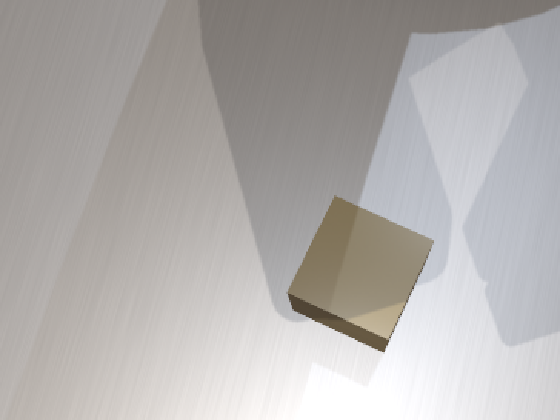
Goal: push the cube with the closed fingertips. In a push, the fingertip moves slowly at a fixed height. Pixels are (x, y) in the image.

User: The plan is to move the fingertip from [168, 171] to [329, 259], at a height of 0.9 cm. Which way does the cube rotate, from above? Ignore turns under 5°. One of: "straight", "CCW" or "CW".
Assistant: straight

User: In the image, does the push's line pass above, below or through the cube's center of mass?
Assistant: Through it

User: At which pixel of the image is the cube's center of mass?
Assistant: [360, 277]

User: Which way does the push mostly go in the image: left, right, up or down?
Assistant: right
